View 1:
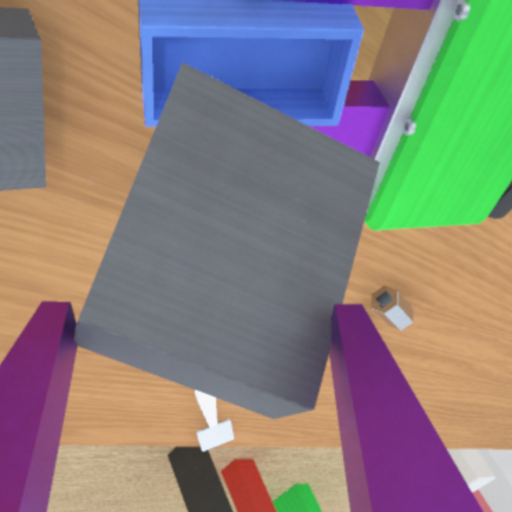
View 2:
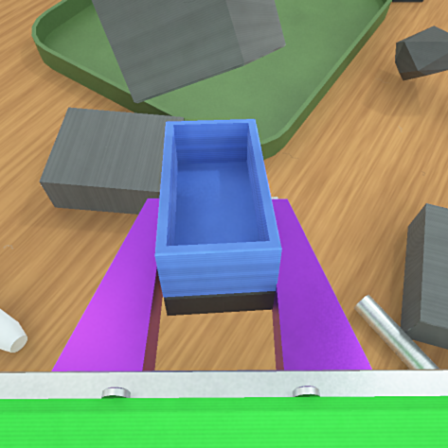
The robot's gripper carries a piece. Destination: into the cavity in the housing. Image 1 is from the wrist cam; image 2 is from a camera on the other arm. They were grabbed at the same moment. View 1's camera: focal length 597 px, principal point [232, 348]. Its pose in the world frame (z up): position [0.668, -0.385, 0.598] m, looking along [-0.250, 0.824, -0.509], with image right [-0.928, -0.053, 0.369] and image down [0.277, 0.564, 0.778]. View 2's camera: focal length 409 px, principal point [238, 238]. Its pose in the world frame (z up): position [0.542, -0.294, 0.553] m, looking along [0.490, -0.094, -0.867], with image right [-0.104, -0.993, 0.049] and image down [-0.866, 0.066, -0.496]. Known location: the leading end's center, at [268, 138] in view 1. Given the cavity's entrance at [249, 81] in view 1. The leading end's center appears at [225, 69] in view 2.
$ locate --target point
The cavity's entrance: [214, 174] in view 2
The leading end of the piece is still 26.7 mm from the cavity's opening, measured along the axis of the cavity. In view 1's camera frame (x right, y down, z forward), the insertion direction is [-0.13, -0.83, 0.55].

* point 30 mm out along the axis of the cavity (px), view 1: [269, 159]
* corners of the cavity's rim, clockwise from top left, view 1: [151, 36], [352, 39], [332, 119], [153, 120]
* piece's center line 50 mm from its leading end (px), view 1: [199, 342]
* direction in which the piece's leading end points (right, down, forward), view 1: [0.29, -0.91, 0.29]
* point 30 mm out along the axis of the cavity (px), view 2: [209, 54]
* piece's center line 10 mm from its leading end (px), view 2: [208, 17]
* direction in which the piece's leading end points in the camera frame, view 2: [0.32, 0.87, 0.39]
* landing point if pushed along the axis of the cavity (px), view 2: [226, 173]
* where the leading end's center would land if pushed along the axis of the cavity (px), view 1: [250, 69]

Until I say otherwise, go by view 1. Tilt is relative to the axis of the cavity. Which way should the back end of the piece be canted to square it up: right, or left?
It should be canted right.

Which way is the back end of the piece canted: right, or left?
It's canted left.

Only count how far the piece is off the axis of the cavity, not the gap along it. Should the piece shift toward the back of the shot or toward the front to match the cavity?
Toward the back

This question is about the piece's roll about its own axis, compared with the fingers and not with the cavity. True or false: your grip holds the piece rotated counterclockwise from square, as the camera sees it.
False

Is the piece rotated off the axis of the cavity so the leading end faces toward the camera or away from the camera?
toward

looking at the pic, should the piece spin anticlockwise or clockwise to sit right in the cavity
anticlockwise

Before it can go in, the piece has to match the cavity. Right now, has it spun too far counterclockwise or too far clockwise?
clockwise

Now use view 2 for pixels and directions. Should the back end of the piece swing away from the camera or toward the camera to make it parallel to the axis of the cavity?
toward

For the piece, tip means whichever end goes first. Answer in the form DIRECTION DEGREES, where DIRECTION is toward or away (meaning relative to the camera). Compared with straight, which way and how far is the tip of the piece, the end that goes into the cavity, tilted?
toward 23.2
